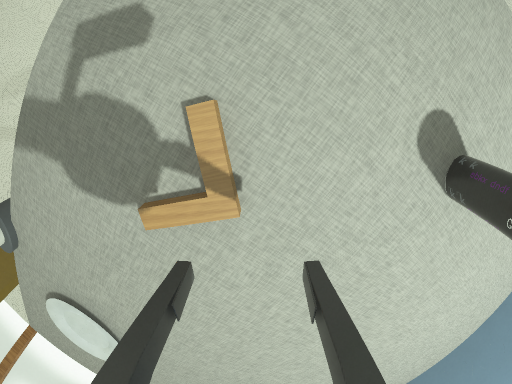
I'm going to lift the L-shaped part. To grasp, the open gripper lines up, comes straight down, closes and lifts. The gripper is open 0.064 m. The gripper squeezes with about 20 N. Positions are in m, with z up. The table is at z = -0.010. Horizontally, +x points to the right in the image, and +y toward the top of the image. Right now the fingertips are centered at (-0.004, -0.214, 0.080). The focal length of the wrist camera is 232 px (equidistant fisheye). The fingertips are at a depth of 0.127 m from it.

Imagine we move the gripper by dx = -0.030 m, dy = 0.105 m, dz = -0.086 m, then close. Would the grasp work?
No.

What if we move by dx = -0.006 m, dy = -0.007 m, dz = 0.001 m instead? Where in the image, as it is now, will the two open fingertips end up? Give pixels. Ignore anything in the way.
(184, 278) and (290, 279)

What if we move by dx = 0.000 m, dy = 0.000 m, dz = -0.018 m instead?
(199, 252) and (299, 251)

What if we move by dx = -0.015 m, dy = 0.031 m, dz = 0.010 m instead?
(152, 231) and (281, 232)

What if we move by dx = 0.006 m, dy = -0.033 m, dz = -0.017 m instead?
(213, 290) and (302, 289)
